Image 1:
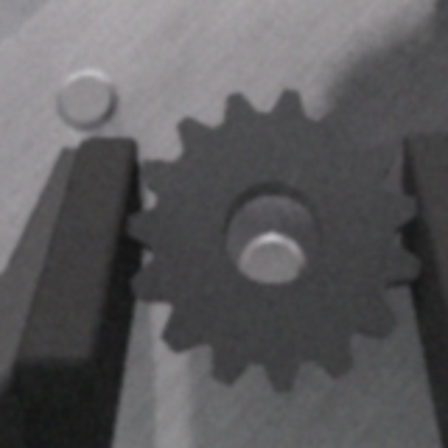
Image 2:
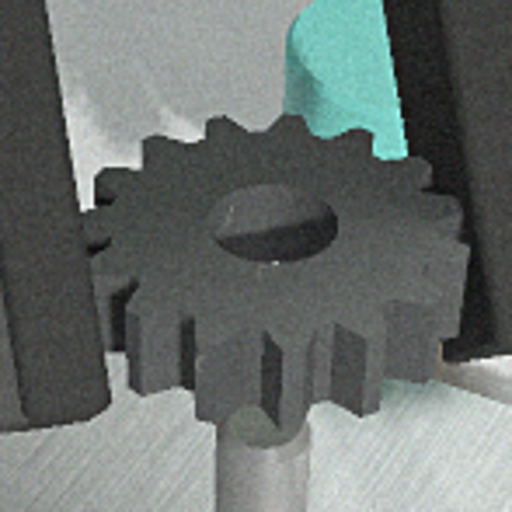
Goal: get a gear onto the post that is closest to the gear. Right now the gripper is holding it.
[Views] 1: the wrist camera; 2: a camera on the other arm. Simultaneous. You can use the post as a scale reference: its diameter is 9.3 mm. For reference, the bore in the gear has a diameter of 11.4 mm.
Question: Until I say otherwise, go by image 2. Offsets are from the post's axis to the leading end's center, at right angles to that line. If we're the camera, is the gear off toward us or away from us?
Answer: toward us

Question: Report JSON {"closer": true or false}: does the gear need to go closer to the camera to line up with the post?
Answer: {"closer": false}

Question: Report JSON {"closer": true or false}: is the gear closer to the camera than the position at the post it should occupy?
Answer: {"closer": true}
